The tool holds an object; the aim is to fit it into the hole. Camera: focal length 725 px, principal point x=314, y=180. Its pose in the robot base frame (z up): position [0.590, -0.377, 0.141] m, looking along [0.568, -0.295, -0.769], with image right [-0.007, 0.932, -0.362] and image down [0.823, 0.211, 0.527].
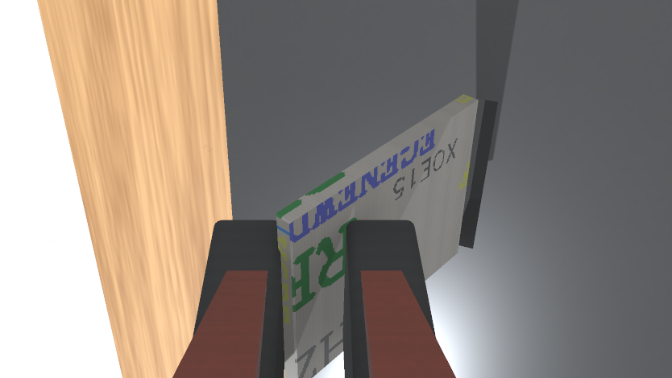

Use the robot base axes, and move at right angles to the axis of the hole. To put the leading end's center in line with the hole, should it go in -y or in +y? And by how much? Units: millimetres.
+y, 0.7 mm

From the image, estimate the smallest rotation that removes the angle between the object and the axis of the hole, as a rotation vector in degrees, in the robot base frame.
[-22, -1, 0]

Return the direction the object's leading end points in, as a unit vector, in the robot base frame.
[-0.02, 0.37, -0.93]

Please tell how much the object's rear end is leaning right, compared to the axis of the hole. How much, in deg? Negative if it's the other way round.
-21.2

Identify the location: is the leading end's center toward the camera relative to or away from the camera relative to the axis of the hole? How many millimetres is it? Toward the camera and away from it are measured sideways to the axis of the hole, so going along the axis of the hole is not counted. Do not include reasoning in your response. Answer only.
Toward, 4.6 mm

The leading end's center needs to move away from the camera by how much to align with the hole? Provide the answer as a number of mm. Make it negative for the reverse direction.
+4.6

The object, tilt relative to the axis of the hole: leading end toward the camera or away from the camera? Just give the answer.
Toward

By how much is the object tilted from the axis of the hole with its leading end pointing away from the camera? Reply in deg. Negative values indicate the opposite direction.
-5.1

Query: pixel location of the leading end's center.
x=461, y=178

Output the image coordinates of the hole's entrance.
x=473, y=178

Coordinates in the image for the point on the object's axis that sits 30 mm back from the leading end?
x=300, y=299

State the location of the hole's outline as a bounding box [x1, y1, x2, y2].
[452, 97, 498, 248]

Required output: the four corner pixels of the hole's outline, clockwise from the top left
x=474, y=97, x=498, y=102, x=472, y=248, x=452, y=243

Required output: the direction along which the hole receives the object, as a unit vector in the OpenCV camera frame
[0.36, -0.53, 0.77]

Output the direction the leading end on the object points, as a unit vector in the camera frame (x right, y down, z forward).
[0.68, -0.43, 0.59]

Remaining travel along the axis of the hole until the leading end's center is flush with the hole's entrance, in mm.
7.8 mm
